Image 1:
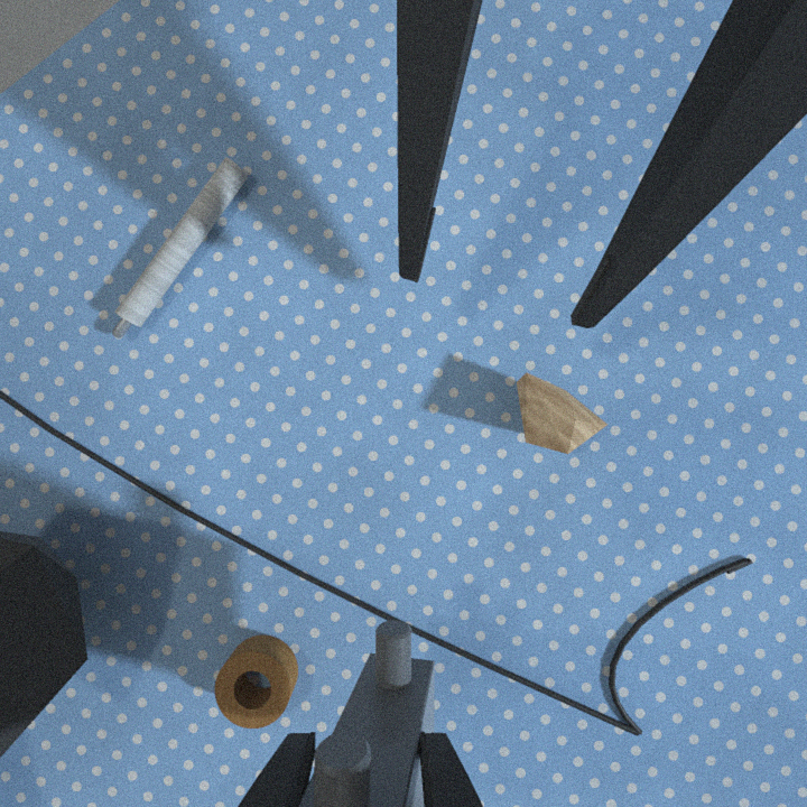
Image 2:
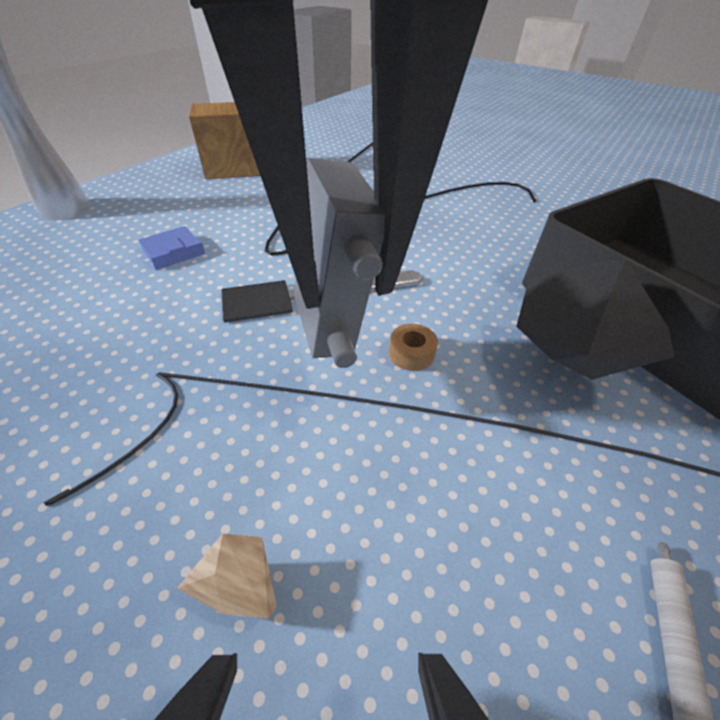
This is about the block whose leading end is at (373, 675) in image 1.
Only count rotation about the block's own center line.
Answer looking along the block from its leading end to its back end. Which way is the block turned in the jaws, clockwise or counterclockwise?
Clockwise

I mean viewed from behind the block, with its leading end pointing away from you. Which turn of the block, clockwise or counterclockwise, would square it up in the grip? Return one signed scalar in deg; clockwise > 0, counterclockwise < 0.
12

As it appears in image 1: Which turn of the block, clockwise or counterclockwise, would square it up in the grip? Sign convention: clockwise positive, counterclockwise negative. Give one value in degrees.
-12

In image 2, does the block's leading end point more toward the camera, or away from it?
Toward
